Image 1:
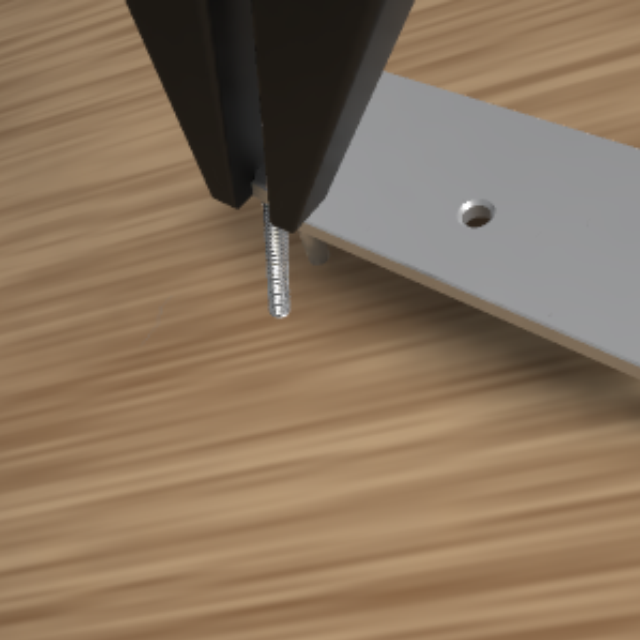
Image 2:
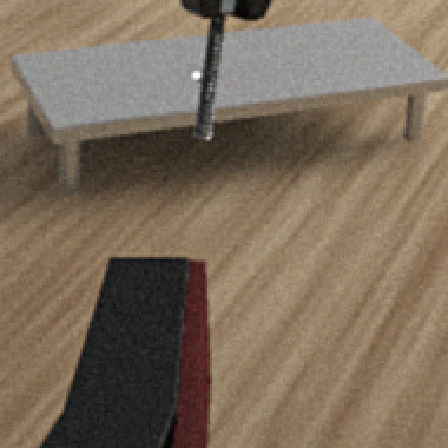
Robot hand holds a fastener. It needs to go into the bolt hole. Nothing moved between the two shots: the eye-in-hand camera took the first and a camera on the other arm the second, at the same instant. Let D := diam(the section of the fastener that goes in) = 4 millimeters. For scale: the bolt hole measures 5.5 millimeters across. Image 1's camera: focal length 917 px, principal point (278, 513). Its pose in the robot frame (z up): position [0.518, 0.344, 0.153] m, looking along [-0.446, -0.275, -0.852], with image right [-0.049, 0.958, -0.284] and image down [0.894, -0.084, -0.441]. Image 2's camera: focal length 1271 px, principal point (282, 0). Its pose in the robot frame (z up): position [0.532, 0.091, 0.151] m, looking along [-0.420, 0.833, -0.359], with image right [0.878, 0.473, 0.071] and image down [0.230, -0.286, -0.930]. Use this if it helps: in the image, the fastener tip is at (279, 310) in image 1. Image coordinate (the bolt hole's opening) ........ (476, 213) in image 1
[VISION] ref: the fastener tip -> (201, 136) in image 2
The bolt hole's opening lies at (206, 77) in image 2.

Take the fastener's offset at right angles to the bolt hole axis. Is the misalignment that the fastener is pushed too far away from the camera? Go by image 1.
No

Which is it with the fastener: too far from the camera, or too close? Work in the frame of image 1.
Too close to the camera, 13 mm.

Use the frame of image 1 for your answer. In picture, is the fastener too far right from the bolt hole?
No

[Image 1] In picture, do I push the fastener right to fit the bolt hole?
Yes

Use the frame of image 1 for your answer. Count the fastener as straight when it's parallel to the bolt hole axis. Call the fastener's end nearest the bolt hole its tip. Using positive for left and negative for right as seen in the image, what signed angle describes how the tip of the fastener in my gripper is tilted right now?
15°

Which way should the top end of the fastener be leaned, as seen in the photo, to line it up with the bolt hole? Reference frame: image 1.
Left

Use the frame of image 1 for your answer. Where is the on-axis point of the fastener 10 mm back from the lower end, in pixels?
(277, 271)

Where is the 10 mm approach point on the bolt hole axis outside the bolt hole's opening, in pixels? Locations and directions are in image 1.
(470, 173)

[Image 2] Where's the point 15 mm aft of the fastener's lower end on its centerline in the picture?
(211, 68)

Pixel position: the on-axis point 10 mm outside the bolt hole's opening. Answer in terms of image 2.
(208, 40)

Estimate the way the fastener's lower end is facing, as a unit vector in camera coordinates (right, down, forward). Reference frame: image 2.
[-0.14, 0.98, 0.12]

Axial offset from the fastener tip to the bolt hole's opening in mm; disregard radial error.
5 mm

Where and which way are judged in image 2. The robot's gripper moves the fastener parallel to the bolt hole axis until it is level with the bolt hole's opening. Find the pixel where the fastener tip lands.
(200, 158)

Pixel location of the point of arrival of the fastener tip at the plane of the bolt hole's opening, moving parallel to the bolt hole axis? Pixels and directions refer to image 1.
(287, 328)
